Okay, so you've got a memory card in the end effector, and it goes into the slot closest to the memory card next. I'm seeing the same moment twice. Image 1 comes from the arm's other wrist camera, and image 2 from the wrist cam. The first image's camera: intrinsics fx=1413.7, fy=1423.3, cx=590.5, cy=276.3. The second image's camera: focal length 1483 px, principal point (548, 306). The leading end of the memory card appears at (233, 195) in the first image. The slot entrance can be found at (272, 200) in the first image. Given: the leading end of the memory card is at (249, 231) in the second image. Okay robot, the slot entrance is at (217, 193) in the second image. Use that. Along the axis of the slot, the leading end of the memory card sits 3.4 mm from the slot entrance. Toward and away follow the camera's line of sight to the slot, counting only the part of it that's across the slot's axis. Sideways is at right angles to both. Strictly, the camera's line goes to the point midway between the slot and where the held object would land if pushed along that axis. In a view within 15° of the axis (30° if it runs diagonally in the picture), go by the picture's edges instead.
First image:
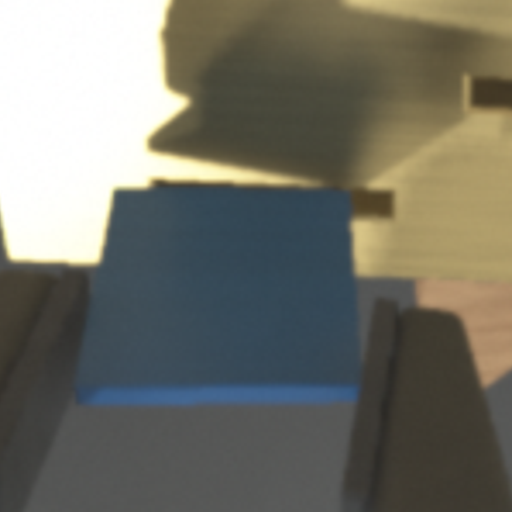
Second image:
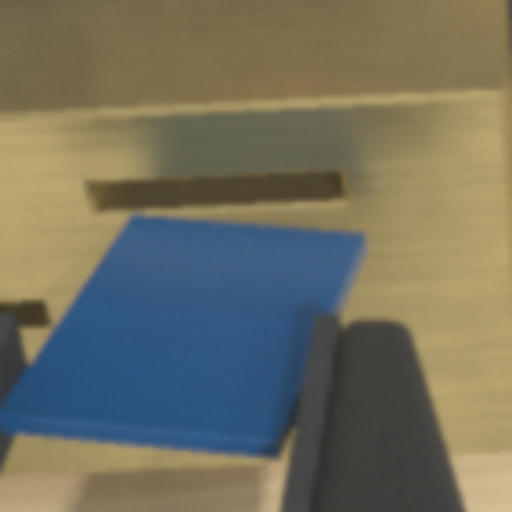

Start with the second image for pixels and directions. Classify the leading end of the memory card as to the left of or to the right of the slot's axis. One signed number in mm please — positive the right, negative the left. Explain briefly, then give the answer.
Leading end at (249, 231), slot at (217, 193)
Gap along the axis ≈ 3.4 mm
Pushed straight in, it lands at (254, 213)
Its miss has a component of 41.5 px to the right
Scale that way ≈ 10.11 px/mm
Offset = 41.5 / 10.11 = 4.1 mm
So: 4.1
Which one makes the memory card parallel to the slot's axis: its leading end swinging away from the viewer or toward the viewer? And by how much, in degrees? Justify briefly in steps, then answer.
Leading end at (249, 231)
30 mm back along its center line: (144, 423)
If it were straight, that would be at (198, 424)
The difference has a component of 14.4 px away from the viewer
At about 9.06 px/mm, that's 14.4 / 9.06 = 1.6 mm
Its tail end leans asin(1.6 / 30) = 3° that way, so its leading end points toward the viewer
So: away, 3 degrees
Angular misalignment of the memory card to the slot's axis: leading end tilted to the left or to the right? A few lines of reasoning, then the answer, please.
Leading end at (249, 231)
30 mm back along its center line: (144, 423)
If it were straight, that would be at (198, 424)
The difference has a component of 51.6 px to the left
At about 12.27 px/mm, that's 51.6 / 12.27 = 4.2 mm
Its tail end leans asin(4.2 / 30) = 8° that way, so its leading end points to the right
So: right
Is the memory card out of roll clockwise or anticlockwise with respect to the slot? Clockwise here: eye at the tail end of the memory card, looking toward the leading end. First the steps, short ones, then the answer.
Across its leading end, its midline runs from (133, 222) to (367, 241)
Matched to the slot, that would run from (135, 227) to (366, 235)
So it's rolled about 3° clockwise
So: clockwise
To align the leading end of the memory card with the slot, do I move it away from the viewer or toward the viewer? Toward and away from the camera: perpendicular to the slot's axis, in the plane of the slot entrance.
toward
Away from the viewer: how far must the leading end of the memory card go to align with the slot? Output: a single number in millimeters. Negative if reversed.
-1.1
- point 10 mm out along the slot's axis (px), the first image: (256, 253)
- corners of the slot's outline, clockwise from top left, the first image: (150, 179), (391, 192), (391, 219), (154, 207)
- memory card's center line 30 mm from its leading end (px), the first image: (222, 380)
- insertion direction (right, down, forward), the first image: [-0.02, -0.58, 0.82]
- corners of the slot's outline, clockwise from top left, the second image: (87, 184), (340, 172), (344, 202), (95, 214)
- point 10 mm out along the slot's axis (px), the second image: (200, 247)
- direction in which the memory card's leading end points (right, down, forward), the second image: [0.13, -0.57, 0.81]
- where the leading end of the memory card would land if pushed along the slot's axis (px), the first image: (239, 177)
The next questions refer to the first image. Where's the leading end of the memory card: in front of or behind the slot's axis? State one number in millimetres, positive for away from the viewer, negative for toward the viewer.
-1.4
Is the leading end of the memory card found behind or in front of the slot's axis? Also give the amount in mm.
in front, 1.4 mm
